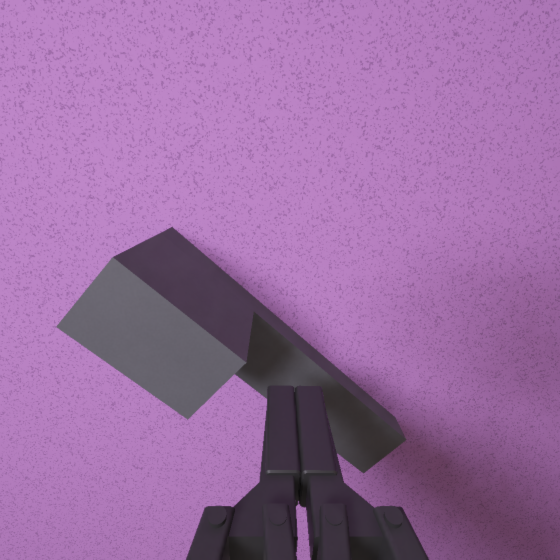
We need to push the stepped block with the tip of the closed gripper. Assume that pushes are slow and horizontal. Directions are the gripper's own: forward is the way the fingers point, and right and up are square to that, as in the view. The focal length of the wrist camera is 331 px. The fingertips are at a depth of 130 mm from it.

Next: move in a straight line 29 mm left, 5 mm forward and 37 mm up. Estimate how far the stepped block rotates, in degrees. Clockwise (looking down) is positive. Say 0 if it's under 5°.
-8

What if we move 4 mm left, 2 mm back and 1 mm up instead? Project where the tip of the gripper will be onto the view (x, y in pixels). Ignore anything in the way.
[283, 403]

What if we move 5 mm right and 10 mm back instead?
[309, 422]
